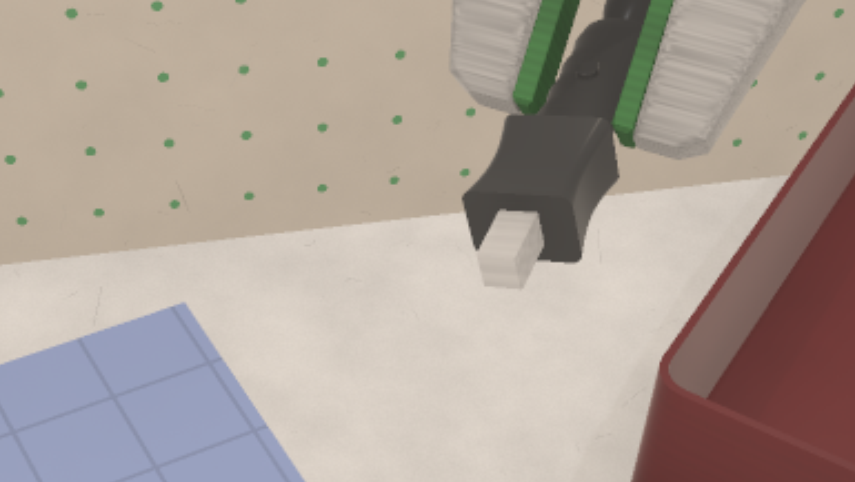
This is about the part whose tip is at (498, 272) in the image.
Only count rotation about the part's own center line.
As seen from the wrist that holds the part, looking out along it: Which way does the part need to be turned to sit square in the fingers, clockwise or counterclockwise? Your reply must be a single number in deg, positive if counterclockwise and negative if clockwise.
16
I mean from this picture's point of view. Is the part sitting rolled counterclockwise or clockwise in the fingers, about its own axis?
Counterclockwise
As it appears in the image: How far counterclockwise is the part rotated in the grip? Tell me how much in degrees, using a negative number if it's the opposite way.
16
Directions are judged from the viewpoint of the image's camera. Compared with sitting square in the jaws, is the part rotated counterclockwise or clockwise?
Counterclockwise
